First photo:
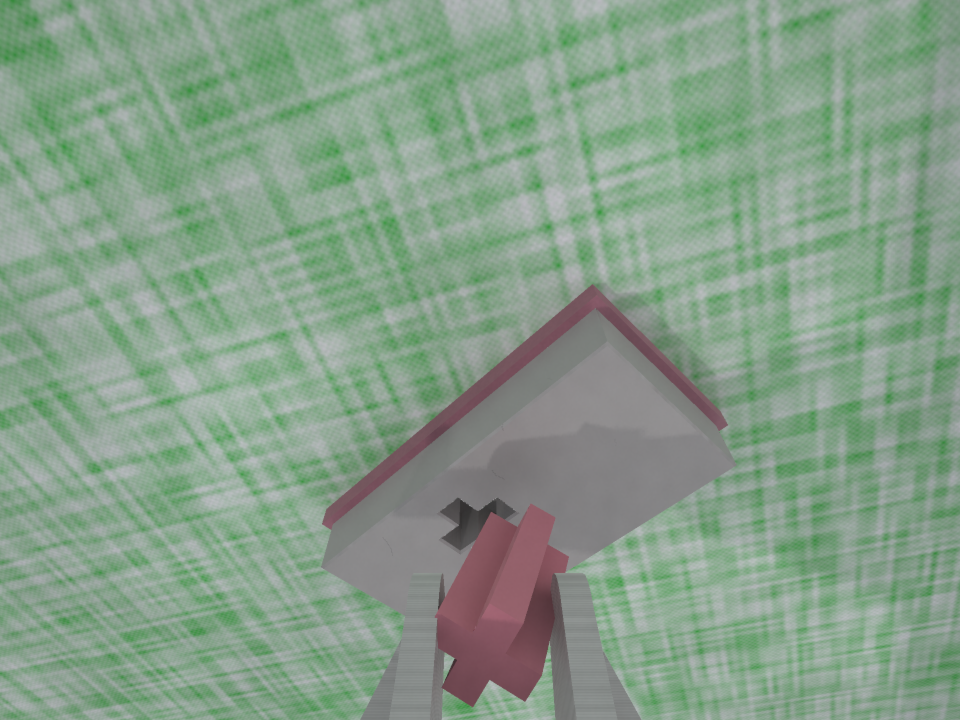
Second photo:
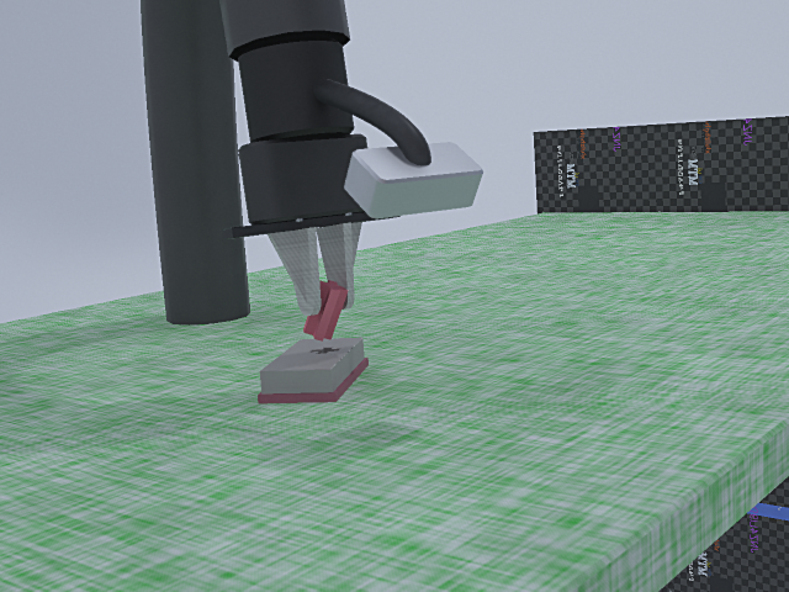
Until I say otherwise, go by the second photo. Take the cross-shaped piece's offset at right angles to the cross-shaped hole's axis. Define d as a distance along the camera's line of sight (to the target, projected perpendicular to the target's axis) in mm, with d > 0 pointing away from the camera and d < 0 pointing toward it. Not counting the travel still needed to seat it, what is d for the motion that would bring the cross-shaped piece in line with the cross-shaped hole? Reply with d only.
12.0
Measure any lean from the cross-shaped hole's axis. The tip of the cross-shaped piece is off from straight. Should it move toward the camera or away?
toward
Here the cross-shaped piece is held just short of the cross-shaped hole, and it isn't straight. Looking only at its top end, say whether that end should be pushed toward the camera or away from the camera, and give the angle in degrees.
Away from the camera, 10°
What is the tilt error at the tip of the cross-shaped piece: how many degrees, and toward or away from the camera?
10° away from the camera
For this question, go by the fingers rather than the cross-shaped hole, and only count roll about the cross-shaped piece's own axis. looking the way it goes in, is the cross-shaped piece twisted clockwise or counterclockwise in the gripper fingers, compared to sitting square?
clockwise
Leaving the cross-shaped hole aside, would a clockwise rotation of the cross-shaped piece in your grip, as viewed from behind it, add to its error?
Yes
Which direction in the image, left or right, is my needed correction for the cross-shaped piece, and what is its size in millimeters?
Right, 3.9 mm
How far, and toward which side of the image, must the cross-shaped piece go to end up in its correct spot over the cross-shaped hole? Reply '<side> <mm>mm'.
right 3.9mm
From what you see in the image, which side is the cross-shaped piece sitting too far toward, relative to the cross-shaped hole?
The left
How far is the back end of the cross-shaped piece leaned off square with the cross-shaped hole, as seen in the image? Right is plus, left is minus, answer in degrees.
22°
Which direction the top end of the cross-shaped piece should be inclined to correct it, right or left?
It should be inclined to the left.
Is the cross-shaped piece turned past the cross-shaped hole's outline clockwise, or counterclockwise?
counterclockwise
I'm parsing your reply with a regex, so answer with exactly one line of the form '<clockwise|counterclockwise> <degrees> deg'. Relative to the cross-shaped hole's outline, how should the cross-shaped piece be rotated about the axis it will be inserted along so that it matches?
clockwise 22 deg
